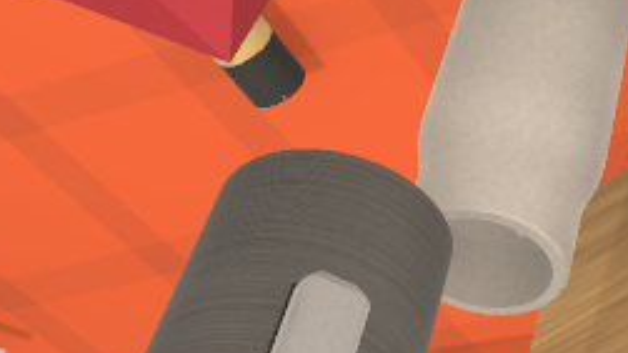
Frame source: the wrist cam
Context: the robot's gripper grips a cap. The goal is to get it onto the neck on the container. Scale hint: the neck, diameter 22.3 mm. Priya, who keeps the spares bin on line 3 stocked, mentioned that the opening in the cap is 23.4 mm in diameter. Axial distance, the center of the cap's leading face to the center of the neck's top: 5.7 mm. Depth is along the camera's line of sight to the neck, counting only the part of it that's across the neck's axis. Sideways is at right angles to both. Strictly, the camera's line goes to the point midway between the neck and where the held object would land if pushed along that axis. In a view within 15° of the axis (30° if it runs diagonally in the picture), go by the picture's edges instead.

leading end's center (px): (337, 231)
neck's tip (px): (482, 265)
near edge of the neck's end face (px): (501, 216)
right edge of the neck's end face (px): (561, 287)
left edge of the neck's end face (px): (400, 242)
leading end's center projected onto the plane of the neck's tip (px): (350, 195)
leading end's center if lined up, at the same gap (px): (473, 300)
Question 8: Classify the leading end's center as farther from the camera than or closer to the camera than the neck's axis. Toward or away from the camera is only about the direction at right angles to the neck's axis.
closer
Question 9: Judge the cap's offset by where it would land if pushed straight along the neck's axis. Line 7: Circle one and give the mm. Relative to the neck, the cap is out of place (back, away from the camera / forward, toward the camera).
Forward, toward the camera, 6.3 mm
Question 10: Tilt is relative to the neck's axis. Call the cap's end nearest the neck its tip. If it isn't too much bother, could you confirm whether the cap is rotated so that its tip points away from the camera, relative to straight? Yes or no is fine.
Yes
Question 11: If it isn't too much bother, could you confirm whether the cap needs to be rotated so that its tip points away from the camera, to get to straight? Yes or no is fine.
No
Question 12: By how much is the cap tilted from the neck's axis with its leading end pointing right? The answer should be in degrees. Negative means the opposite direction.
-1
